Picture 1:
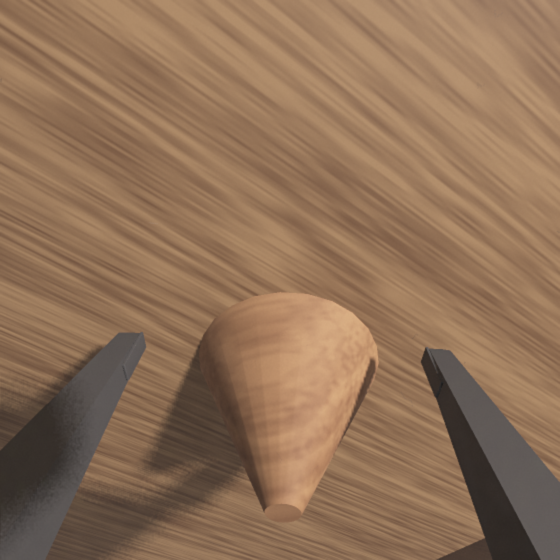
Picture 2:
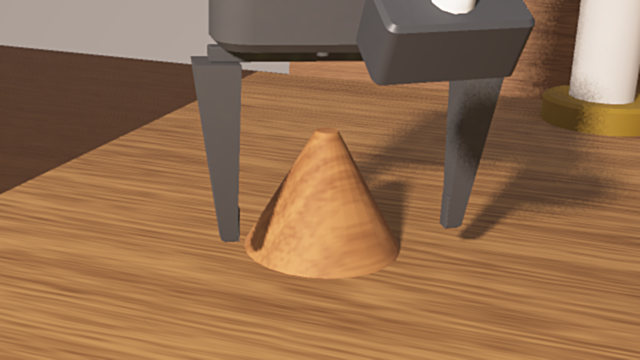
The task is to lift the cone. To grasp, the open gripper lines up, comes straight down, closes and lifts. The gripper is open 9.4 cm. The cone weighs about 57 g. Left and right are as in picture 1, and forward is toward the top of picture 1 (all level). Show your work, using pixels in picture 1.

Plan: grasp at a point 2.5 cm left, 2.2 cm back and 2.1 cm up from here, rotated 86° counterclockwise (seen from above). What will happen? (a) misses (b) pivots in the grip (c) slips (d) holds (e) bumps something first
Open fingertips: [205, 511] and [203, 327]
Their height above the table: 3.8 cm
Way in: clear.
Between the pads: nothing. They close 0.7 cm to the side of it.
Answer: a
